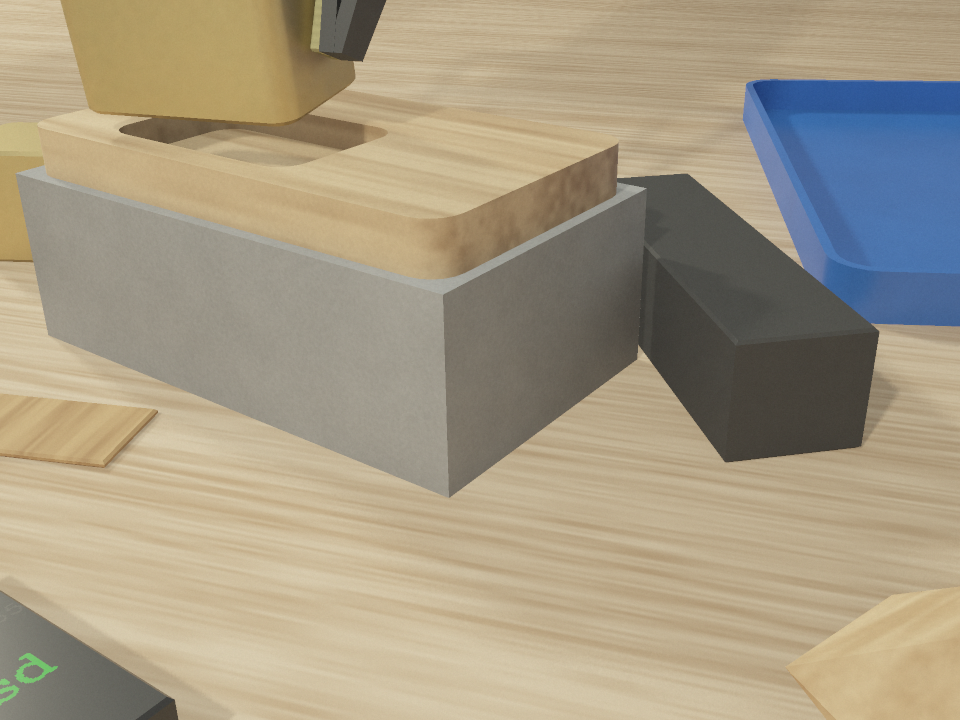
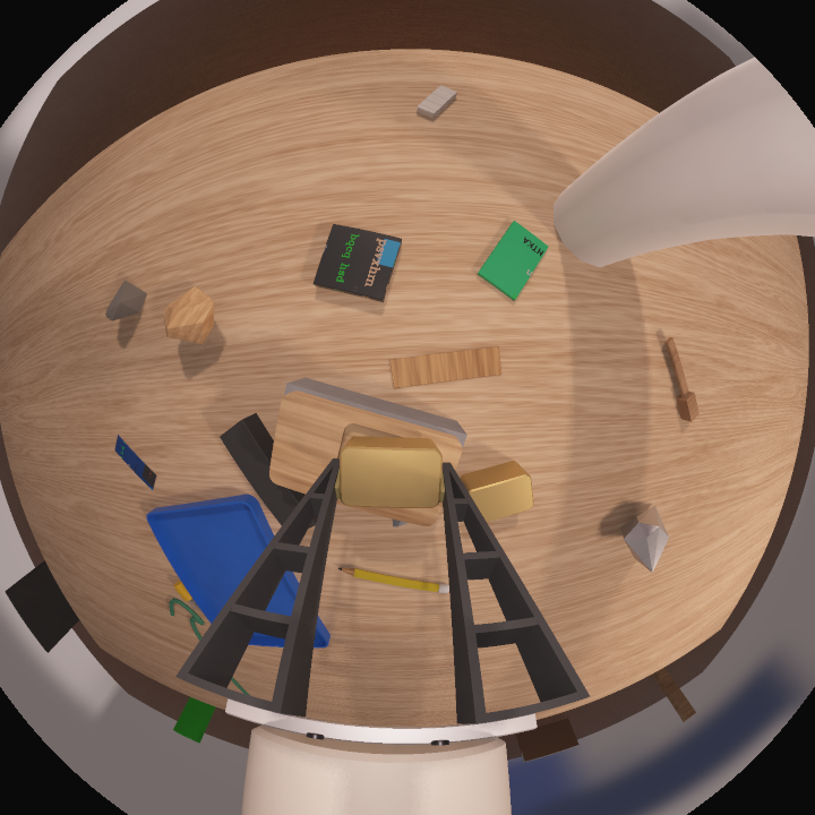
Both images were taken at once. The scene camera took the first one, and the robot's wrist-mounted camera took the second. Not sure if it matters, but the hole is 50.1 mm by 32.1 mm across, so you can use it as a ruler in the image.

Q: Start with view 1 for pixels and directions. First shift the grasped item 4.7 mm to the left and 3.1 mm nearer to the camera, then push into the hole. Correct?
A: No. That move goes the wrong way. Swing the grasped item's back end 5 degrees to the right and 4 degrees further from the camera, pivoting on its leading end. Roll it 14 degrees clockwise, as seen from its back end. Move the grasped item 4.7 mm to the right and 3.1 mm nearer to the camera. Then slide it straight in.
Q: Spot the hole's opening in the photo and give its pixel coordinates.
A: (252, 130)
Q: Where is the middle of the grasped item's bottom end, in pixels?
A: (224, 96)
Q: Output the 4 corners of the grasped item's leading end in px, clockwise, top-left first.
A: (87, 113), (170, 69), (357, 79), (288, 127)
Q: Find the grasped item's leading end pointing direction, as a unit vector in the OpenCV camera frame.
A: [0.07, 0.85, 0.52]
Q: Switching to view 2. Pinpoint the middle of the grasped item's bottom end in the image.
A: (391, 463)
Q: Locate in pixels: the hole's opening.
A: (381, 458)
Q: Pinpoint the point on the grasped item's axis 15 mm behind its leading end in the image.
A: (390, 470)
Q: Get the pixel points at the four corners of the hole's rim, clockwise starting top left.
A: (346, 420), (431, 444), (415, 493), (334, 471)
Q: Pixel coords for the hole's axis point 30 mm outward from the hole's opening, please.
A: (377, 480)
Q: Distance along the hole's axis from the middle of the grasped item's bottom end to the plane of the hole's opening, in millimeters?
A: 6.5 mm
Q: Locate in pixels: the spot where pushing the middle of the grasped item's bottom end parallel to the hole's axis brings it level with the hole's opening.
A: (391, 459)
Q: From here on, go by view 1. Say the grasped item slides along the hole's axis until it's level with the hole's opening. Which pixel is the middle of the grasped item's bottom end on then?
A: (227, 128)
